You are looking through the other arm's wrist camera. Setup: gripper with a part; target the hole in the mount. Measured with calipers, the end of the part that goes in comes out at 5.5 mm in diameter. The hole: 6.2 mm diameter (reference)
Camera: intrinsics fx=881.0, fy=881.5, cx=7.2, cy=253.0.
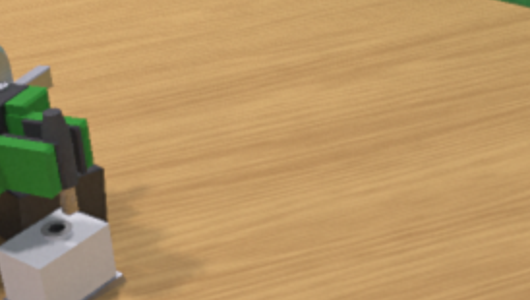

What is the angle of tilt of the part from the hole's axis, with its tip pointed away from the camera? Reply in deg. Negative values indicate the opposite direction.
0
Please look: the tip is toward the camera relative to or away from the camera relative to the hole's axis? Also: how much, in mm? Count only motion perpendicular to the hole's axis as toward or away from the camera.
Toward, 5.0 mm
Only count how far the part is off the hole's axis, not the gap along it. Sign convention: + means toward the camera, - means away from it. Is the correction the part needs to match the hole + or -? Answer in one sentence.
The correction is -.
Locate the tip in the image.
(70, 212)
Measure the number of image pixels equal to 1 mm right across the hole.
3.0
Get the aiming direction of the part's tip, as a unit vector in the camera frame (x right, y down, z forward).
[0.19, 0.83, 0.52]
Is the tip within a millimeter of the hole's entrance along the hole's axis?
No
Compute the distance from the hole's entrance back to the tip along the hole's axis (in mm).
7.9 mm
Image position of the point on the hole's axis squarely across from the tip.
(52, 208)
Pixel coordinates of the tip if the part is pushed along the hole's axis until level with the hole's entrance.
(74, 232)
